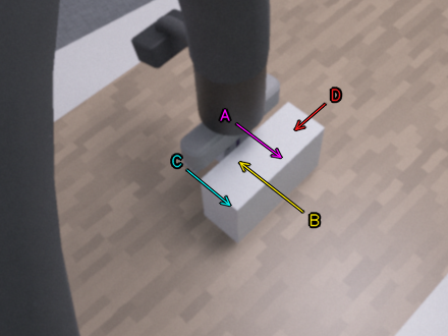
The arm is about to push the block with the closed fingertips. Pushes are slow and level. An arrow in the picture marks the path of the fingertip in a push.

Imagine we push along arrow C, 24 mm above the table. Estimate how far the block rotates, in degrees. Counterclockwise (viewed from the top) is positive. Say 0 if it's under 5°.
21
